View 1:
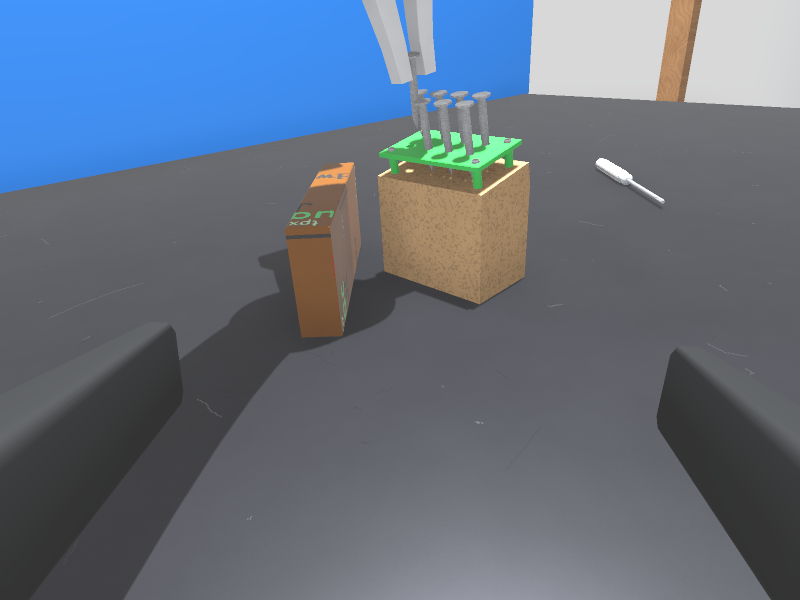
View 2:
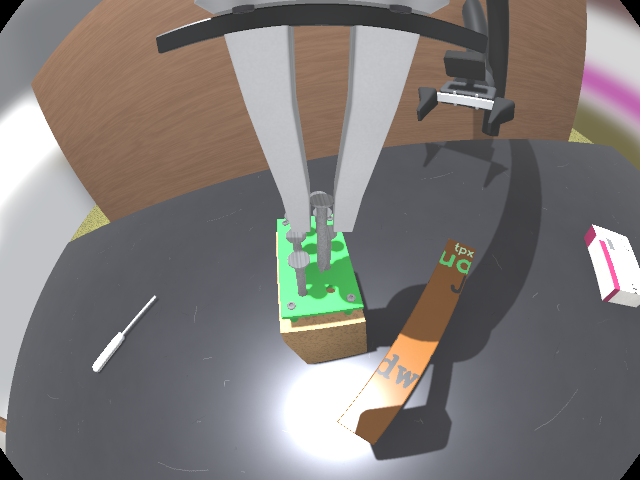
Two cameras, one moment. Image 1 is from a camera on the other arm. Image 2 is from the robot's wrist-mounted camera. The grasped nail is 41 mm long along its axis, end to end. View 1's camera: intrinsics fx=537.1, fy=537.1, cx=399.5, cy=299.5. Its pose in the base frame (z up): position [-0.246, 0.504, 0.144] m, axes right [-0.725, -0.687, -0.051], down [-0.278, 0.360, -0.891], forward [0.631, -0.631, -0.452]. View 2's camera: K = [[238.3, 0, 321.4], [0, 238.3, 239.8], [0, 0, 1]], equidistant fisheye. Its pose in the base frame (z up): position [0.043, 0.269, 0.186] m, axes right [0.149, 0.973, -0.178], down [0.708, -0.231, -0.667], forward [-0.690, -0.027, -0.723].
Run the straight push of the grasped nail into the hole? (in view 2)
Not yet. Tilt the grasped nail's back end 7° toward the camera, pivoting on its tip. Move the grasped nail 5 mm right and 3 mm toward the camera. Then slide it straight in.

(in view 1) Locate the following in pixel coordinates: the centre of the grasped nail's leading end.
(417, 128)

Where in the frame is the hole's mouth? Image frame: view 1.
(410, 145)

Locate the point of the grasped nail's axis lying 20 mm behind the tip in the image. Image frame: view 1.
(414, 93)

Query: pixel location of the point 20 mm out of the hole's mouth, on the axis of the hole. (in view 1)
(404, 112)

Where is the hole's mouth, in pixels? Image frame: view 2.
(330, 289)

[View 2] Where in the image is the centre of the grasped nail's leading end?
(321, 273)

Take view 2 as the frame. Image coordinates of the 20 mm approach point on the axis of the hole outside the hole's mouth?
(332, 265)

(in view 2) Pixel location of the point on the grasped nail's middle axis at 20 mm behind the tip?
(321, 241)

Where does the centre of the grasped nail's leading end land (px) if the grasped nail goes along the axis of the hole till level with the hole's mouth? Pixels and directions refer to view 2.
(321, 284)

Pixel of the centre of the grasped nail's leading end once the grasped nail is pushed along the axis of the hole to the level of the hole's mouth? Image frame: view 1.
(419, 144)

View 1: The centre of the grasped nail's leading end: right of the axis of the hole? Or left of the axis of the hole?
Right

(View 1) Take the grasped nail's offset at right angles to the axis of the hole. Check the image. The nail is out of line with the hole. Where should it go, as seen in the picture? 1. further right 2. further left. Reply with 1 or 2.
2
